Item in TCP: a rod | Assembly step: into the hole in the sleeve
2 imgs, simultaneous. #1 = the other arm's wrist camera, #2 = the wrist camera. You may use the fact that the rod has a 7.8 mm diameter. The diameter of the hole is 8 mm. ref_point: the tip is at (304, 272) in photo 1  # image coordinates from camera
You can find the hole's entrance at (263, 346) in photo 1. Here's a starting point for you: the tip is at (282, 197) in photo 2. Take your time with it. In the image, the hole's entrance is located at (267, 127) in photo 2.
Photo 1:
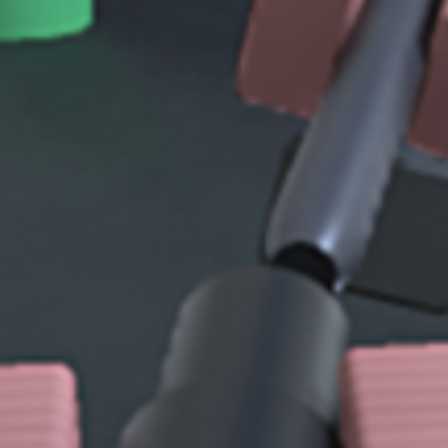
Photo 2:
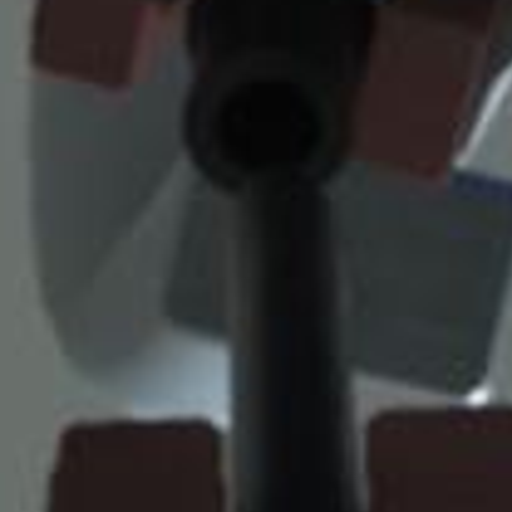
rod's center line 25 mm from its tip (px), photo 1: (352, 142)
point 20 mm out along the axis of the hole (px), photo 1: (290, 220)
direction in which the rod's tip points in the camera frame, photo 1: [-0.20, 0.36, -0.91]
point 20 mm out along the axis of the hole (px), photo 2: (248, 247)
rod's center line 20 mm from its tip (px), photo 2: (288, 330)
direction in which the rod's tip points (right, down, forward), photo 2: [-0.02, -0.38, 0.92]
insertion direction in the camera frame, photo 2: [0.06, -0.39, 0.92]
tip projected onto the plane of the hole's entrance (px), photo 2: (292, 129)
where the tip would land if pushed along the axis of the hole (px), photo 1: (289, 350)
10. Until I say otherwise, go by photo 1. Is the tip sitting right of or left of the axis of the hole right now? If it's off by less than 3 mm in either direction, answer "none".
none
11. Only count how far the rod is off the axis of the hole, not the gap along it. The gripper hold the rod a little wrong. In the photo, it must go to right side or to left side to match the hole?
Left side
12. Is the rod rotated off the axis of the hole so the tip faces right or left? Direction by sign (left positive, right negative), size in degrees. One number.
5
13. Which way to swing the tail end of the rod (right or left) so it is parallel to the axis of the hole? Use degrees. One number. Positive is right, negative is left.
-5
